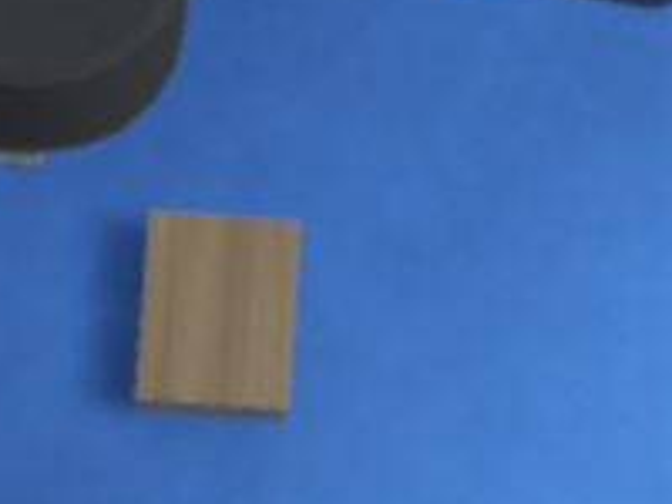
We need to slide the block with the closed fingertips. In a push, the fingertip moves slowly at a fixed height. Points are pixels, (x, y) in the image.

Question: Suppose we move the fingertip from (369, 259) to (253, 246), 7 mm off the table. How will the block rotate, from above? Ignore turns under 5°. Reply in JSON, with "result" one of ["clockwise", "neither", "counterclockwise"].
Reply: {"result": "counterclockwise"}
